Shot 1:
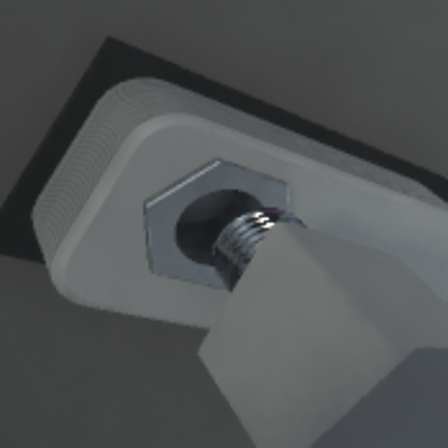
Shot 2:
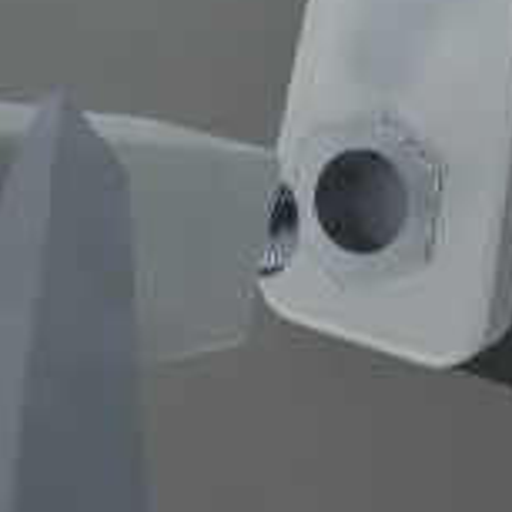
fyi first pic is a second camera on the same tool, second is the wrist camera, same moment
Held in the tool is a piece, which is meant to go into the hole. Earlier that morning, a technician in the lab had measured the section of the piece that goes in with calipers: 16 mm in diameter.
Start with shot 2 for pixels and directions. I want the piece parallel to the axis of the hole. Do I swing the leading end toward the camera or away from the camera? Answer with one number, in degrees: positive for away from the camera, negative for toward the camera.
0
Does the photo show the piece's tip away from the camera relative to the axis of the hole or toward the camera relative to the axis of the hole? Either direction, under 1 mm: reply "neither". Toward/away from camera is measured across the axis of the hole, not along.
Away
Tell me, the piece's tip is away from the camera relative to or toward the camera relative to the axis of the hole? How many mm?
Away, 8 mm
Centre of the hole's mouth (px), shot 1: (223, 227)
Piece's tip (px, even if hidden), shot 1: (261, 247)
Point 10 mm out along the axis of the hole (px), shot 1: (237, 246)
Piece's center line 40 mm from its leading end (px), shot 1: (348, 353)
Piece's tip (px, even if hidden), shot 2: (255, 222)
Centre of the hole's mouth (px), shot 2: (360, 200)
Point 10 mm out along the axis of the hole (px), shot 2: (342, 199)
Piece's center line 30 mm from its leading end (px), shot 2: (161, 225)
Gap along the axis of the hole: 29 mm
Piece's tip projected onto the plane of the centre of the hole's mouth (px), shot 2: (318, 220)
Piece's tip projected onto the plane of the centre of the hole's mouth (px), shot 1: (215, 191)
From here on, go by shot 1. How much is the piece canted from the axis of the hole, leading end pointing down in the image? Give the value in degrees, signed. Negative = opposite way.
0
